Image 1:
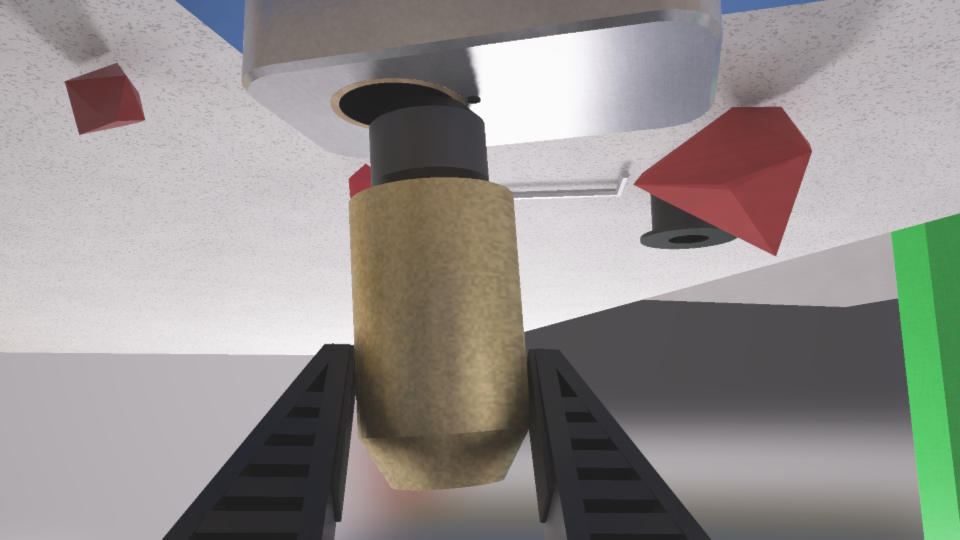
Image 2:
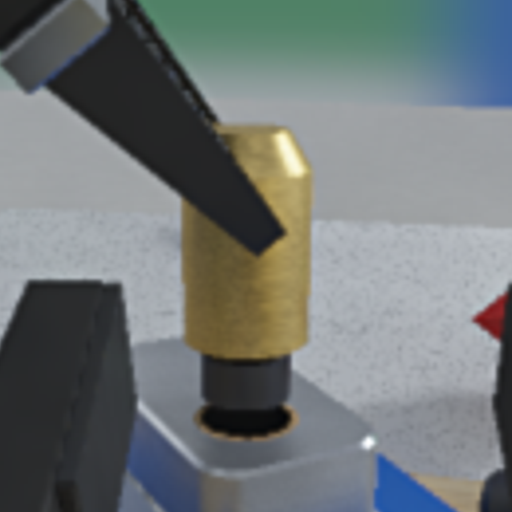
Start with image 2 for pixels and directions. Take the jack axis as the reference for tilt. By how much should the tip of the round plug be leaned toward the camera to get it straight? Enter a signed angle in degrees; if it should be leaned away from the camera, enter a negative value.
-3°

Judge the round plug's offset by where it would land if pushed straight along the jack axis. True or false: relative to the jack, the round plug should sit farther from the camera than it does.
False
